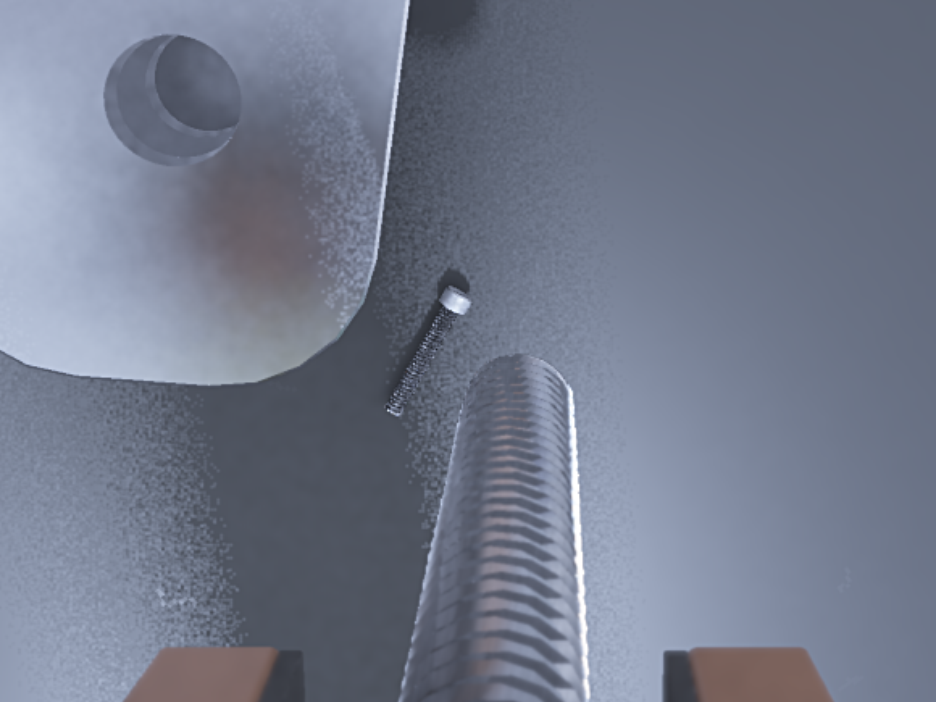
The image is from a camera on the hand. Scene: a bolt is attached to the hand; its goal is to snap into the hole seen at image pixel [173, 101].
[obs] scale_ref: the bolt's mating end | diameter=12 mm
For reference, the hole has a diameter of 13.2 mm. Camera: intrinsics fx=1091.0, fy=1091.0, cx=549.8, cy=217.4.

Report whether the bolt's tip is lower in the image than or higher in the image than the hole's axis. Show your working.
Tip at x=518, y=403, hole at x=173, y=101
Gap along the axis ≈ 4.2 mm
Pushed straight in, it lands at x=512, y=390
Its miss has a component of 302.3 px toward the bottom of the picture
Scale that way ≈ 9.24 px/mm
Offset = 302.3 / 9.24 = 32.7 mm
Final answer: lower
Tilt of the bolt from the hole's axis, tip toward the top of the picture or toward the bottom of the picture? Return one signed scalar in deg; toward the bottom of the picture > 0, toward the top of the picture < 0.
-1
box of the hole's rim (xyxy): [103, 34, 241, 166]
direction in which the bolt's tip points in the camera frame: [0.00, -0.20, 0.98]
